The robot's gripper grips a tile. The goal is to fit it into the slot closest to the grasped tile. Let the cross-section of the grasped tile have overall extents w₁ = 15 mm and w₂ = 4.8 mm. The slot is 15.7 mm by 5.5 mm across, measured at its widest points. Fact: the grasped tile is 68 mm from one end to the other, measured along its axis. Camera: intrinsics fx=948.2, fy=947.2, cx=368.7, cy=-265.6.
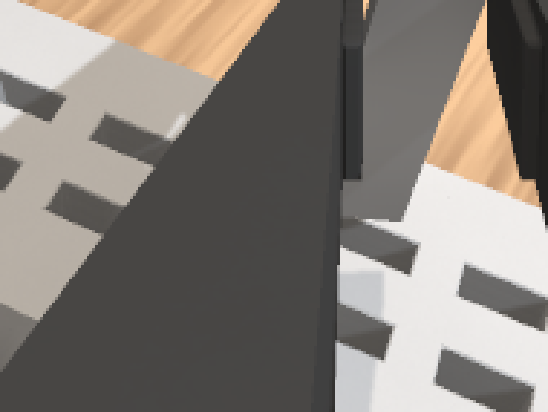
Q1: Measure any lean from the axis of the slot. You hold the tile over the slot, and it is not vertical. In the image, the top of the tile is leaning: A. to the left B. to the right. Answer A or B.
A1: B
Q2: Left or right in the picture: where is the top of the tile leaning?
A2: Right
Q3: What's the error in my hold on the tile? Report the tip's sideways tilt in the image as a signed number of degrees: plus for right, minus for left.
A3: -4°
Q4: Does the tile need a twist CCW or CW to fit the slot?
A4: It needs a 20° twist CW.
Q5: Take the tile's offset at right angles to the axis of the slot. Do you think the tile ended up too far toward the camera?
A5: No
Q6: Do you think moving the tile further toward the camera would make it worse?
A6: No
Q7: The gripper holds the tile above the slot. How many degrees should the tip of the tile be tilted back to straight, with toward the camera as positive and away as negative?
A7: -7°
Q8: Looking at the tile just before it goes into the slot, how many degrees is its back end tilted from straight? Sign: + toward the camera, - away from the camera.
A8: -7°
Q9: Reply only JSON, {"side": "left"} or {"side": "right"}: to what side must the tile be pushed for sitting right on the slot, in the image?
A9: {"side": "right"}
